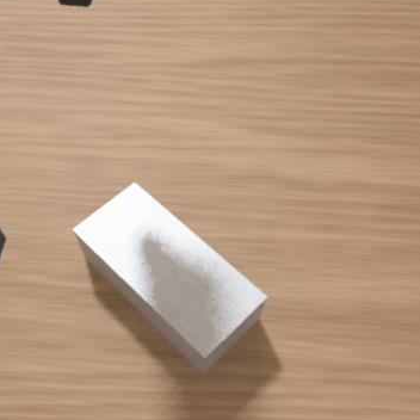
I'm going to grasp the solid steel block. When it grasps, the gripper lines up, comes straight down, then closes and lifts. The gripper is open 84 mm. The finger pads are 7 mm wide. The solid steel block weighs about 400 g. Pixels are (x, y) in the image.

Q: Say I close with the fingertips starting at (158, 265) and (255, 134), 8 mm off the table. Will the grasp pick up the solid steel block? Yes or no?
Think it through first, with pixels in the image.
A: Way in: a finger hits the solid steel block at (164, 254).
Answer: No
